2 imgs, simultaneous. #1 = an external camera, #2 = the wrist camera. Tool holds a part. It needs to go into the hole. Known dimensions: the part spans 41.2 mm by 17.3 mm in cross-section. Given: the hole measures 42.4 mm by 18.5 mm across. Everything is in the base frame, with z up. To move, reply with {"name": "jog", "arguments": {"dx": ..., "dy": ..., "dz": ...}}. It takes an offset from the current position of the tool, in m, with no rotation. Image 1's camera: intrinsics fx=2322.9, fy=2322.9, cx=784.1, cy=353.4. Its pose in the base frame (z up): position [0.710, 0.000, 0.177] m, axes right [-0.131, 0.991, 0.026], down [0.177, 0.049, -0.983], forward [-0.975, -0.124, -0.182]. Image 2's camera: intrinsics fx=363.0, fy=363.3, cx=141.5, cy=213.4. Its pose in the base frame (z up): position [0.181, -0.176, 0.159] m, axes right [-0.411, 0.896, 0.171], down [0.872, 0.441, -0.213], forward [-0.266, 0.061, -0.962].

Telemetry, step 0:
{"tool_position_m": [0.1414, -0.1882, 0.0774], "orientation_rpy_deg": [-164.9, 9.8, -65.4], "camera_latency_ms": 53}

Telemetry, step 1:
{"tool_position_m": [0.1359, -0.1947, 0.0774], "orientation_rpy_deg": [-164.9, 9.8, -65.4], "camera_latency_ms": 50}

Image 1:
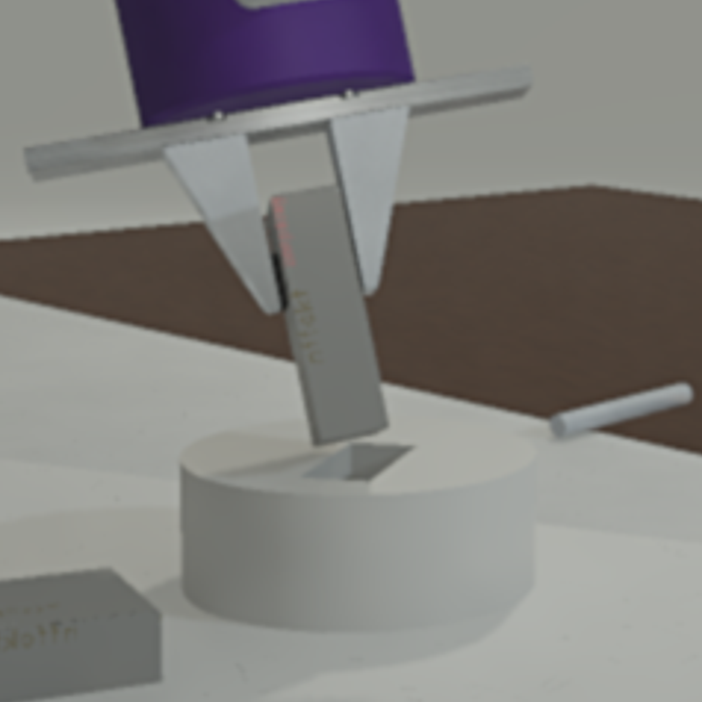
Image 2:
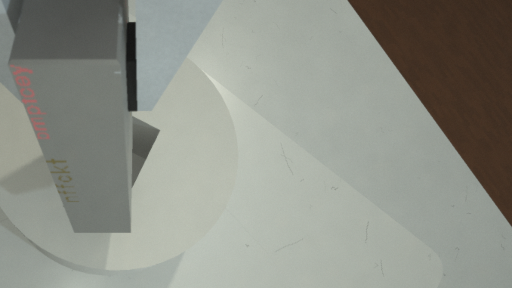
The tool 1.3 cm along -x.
{"name": "jog", "arguments": {"dx": -0.0130, "dy": 0.0000, "dz": 0.0000}}
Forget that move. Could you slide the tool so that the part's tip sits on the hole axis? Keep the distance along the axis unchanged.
{"name": "jog", "arguments": {"dx": -0.0074, "dy": 0.0002, "dz": 0.0000}}
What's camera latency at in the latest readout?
50 ms
